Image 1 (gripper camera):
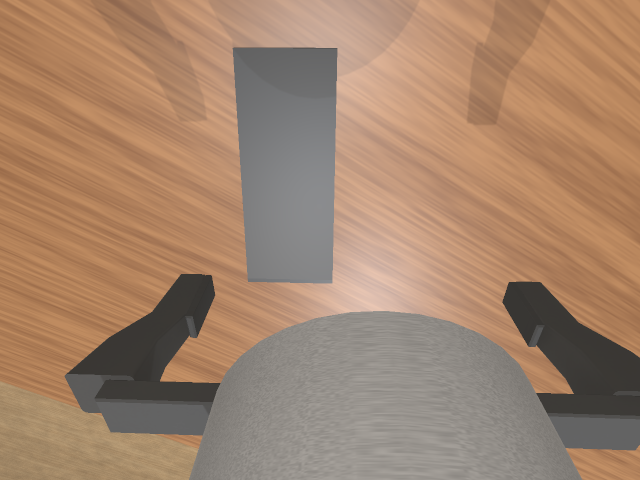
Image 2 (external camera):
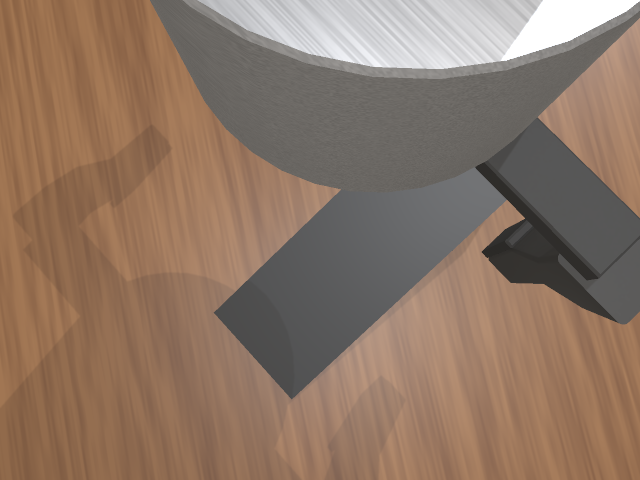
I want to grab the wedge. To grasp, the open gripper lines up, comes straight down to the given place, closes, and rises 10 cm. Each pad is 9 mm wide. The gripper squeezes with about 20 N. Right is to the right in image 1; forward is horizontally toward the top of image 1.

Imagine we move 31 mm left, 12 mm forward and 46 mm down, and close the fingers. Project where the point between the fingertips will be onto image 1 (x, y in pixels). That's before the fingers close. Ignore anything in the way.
[282, 199]

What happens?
It's held firmly, and lifts cleanly.

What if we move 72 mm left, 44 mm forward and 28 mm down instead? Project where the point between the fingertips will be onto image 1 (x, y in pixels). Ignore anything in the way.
[157, 136]

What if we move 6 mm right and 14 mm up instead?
[378, 315]

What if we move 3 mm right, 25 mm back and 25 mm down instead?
[359, 297]

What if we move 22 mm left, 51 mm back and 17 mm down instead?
[300, 352]
